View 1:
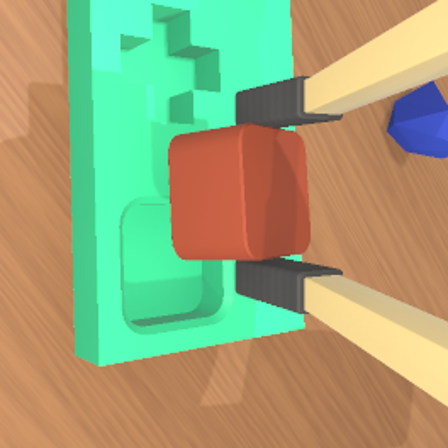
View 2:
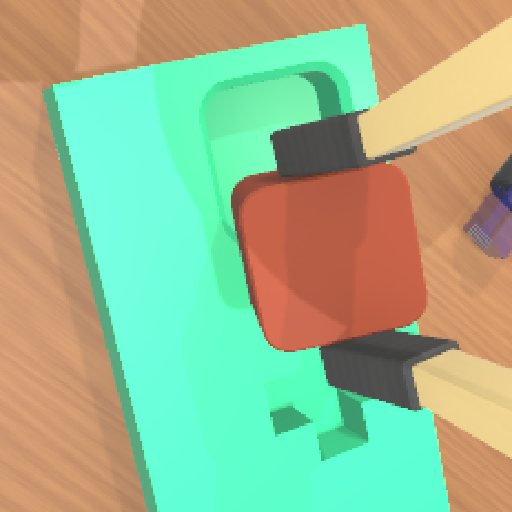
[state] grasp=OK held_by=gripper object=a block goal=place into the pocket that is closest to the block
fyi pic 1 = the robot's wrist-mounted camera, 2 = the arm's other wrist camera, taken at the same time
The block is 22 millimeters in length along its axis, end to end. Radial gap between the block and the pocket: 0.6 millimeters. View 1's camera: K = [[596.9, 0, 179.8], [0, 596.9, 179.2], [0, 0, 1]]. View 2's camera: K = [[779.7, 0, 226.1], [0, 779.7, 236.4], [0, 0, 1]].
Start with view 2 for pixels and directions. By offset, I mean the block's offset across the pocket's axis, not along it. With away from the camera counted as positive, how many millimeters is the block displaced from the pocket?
3 mm

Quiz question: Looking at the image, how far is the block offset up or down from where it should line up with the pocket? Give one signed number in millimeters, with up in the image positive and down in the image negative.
-17 mm

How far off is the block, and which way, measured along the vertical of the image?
17 mm toward the bottom

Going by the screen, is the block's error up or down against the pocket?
The error is down on the screen.

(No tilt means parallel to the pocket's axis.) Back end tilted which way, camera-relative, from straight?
Toward the camera.

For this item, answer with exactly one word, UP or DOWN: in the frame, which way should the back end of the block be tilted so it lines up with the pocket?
UP

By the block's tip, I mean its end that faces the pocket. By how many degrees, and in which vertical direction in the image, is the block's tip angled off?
7° up

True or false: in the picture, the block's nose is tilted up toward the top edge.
True
